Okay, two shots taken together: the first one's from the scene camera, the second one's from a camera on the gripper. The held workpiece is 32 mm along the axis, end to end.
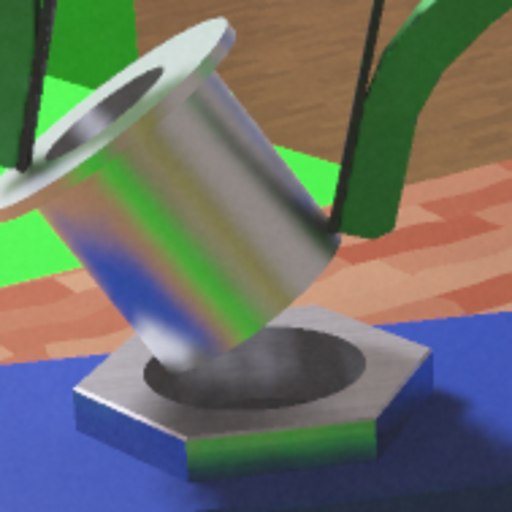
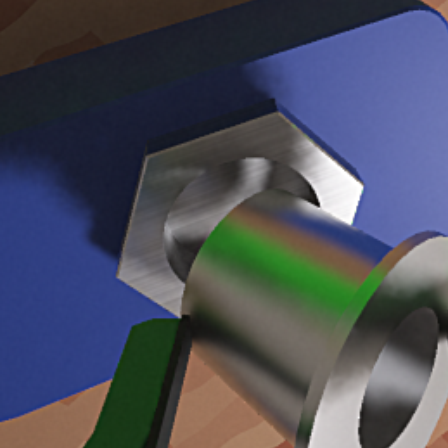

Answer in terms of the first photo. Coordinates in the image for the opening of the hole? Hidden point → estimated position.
(254,367)
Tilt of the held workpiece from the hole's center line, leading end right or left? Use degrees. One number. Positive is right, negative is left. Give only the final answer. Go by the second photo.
-34
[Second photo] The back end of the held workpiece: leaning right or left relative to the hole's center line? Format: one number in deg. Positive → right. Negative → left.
34
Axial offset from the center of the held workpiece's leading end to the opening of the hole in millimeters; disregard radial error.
9 mm
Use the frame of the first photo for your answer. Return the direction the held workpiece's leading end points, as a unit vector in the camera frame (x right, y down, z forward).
[0.58, 0.75, 0.31]
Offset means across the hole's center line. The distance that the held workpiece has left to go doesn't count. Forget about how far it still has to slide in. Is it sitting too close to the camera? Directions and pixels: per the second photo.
No
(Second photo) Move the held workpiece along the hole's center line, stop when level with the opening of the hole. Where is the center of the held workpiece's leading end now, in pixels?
(245,240)
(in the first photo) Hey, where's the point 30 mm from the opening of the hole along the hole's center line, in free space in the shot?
(242,156)
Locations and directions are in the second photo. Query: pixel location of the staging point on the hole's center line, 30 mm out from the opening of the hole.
(269,360)
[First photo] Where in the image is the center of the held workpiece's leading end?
(252,300)
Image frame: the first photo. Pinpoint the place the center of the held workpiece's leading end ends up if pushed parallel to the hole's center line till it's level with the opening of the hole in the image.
(255,360)
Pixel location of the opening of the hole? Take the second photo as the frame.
(245,230)
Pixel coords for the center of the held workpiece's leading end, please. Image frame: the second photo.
(251,272)
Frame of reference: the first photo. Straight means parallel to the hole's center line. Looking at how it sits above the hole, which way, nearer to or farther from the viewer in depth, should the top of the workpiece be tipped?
Toward the viewer
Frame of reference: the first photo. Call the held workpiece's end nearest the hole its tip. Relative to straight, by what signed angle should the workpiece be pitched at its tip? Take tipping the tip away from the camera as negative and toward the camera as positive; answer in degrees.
-4°
